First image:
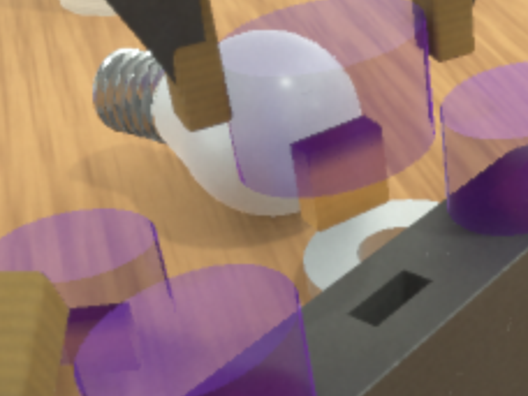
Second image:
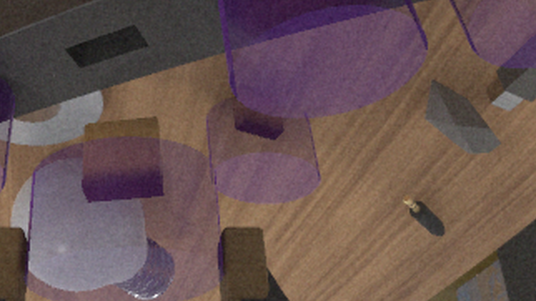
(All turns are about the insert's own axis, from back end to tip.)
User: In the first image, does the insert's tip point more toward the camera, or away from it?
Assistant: away
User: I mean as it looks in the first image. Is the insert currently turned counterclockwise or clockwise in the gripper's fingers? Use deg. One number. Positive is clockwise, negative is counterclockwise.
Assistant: -9
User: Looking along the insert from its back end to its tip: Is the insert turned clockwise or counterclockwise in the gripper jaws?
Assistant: counterclockwise
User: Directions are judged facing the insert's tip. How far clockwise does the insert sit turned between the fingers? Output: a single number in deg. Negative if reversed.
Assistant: 9
